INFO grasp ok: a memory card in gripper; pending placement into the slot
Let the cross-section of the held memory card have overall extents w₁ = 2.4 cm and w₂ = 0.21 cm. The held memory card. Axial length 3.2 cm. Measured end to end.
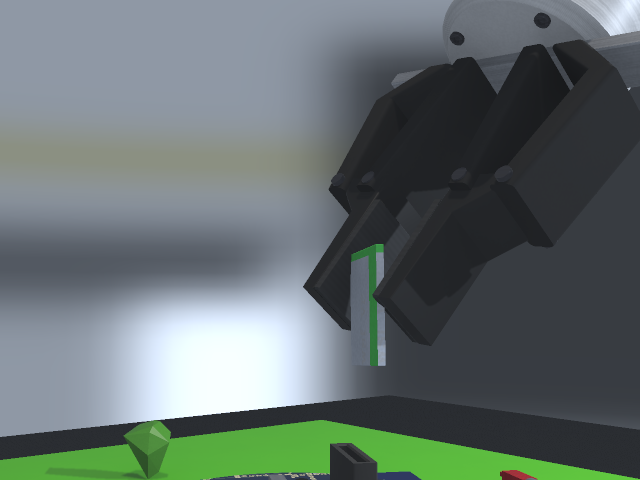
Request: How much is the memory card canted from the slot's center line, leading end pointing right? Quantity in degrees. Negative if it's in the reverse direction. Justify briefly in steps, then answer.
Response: Leading end at (367, 365)
30 mm back along its center line: (366, 256)
If it were straight, that would be at (367, 256)
The difference has a component of 1.7 px left
At about 3.61 px/mm, that's 1.7 / 3.61 = 0.5 mm
Its back end leans asin(0.5 / 30) = 1° that way, so its leading end points right
So: 1
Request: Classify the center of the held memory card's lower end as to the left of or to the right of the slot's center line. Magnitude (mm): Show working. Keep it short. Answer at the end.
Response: Leading end at (367, 365), slot at (352, 452)
Gap along the axis ≈ 23.0 mm
Pushed straight in, it lands at (367, 451)
Its miss has a component of 15.3 px right
Scale that way ≈ 3.7 px/mm
Offset = 15.3 / 3.7 = 4.1 mm
So: Right, 4.1 mm
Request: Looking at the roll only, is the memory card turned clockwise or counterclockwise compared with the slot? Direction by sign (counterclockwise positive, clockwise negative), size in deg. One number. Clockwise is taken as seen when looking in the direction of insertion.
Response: 3
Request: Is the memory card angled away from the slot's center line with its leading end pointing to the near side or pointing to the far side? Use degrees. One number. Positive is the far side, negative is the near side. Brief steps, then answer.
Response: If it were straight, the memory card would be seen about 85° from end-on
It's seen about 89° from end-on
Its back end leans 89 - 85 = 4° to the far side, so its leading end points to the near side
So: -4
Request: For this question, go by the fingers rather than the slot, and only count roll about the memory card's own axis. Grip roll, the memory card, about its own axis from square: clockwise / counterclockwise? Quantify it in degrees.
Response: Clockwise, 24°
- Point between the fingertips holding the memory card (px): (364, 315)
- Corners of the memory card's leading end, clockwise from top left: (351, 365), (358, 365), (385, 366), (378, 366)
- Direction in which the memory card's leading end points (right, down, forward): [0.01, 0.99, -0.14]
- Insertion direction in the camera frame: [0.00, 1.00, -0.06]
